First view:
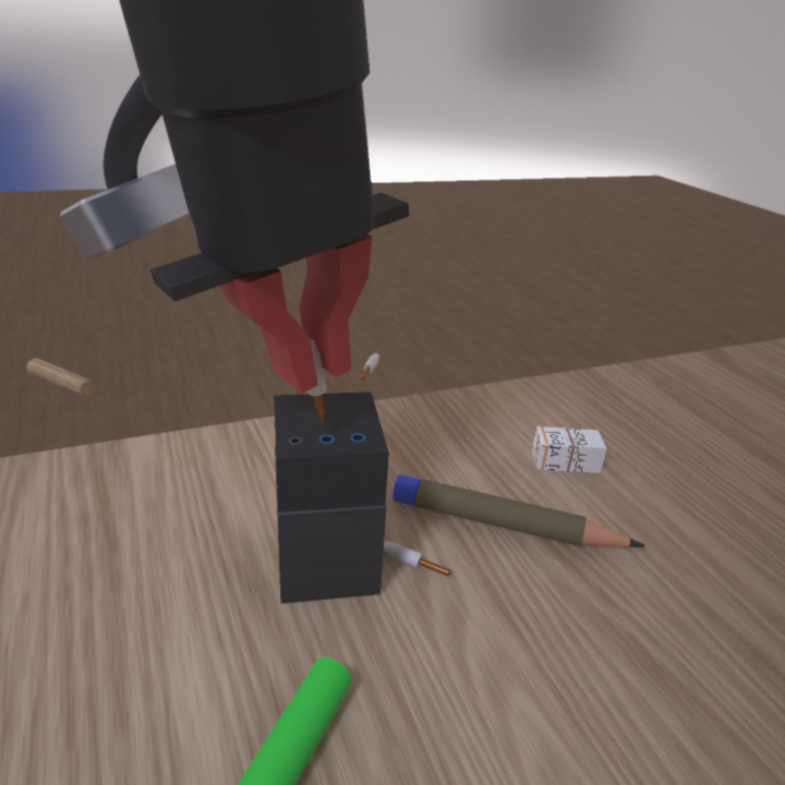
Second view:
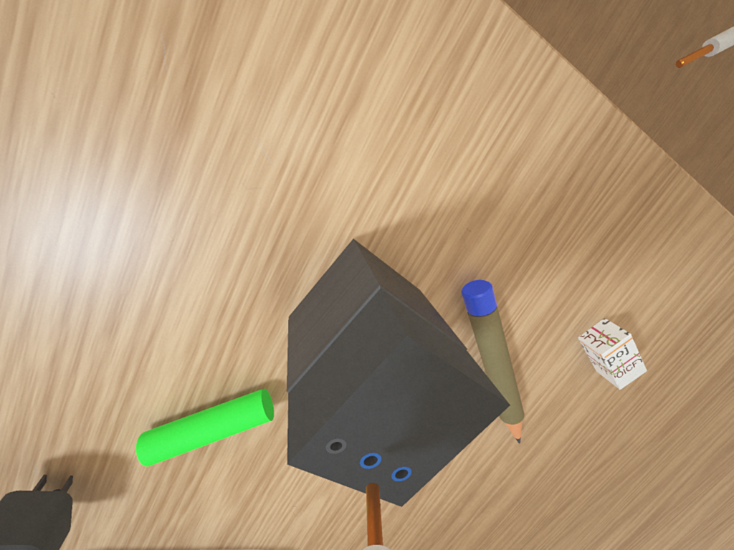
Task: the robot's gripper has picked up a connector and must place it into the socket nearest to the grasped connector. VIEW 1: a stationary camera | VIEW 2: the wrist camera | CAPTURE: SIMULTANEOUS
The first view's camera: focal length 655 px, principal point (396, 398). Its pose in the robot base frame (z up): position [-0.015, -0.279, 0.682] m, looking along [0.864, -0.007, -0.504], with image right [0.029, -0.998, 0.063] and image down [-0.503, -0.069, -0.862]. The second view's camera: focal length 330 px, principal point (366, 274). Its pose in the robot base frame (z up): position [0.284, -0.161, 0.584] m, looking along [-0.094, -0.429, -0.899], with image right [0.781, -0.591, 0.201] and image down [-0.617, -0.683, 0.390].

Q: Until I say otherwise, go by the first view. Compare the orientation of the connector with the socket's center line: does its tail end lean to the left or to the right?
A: left
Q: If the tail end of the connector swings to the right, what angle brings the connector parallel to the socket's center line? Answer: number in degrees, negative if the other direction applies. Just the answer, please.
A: 8
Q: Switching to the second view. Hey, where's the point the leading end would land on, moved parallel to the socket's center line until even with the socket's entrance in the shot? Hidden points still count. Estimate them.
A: (366, 458)
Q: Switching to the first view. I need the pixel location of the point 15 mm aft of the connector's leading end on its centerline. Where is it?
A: (317, 395)
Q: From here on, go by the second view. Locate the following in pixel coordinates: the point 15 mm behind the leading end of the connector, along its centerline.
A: (375, 541)
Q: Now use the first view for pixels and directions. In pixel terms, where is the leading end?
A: (322, 422)
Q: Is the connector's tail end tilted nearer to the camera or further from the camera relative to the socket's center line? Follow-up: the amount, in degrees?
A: nearer, 6°
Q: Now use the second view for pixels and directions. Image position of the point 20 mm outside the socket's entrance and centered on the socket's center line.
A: (386, 526)
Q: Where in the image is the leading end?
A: (372, 485)
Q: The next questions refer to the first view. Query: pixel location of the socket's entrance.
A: (326, 439)
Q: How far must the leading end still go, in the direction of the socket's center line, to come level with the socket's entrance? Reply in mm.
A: 9 mm
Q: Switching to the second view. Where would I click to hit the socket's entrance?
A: (370, 460)
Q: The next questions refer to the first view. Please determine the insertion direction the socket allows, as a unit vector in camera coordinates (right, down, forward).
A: [-0.06, 0.86, 0.50]
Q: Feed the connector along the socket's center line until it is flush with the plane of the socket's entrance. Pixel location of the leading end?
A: (322, 439)
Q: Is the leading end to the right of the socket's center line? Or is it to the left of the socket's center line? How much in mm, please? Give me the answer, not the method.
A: left, 2 mm
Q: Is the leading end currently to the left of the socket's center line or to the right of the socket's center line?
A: left
